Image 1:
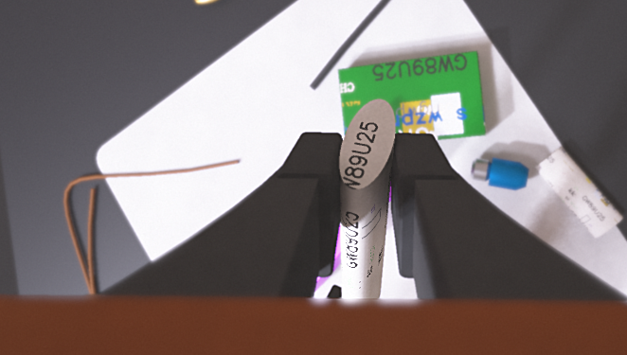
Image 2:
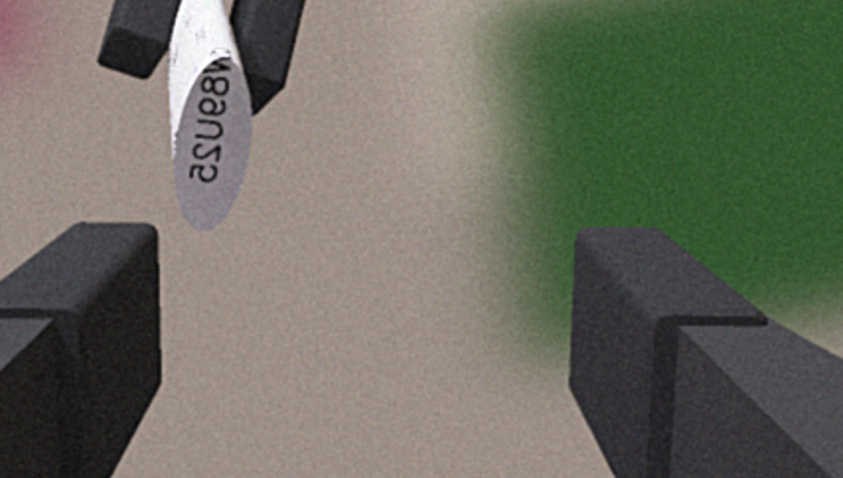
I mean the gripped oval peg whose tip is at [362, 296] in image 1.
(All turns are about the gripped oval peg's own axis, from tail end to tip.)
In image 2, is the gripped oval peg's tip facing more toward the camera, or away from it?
Toward
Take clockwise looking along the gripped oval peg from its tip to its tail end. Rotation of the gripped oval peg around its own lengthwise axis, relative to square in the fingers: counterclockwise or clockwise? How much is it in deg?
13 degrees counterclockwise
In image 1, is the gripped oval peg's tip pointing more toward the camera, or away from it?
Away
